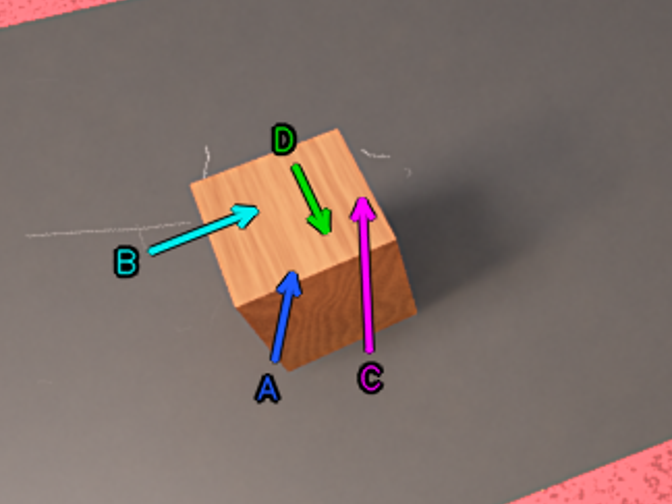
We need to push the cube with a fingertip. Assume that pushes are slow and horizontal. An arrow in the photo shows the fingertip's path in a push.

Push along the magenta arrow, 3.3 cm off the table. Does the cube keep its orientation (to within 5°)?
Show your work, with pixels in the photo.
The push goes from (369, 350) to (362, 201).
In the photo, it goes mostly up.
The center of mass is at (312, 253). Projected to the push's height, it's at (304, 238).
The push's line passes right of the center of mass.
Pushing up, right of the center of mass, turns it counterclockwise.
Answer: No
